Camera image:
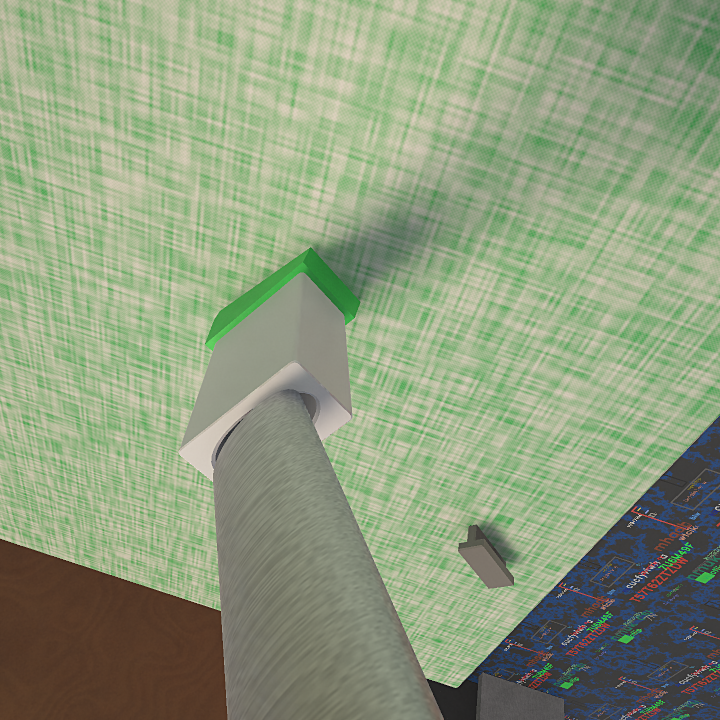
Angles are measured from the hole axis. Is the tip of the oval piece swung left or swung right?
It's swung left.
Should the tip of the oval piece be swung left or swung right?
It should be swung right.
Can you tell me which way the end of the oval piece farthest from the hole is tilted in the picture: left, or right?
Right
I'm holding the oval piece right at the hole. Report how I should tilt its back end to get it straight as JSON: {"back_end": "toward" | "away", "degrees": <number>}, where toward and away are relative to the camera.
{"back_end": "away", "degrees": 11}
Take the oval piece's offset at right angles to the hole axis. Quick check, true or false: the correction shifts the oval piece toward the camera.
False
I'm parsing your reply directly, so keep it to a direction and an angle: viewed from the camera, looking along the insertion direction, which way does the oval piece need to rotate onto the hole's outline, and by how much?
clockwise 9°
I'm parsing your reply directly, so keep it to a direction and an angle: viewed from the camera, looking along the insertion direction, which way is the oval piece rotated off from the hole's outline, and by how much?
counterclockwise 9°
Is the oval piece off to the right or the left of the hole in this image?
The left
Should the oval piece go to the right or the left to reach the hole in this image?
The right
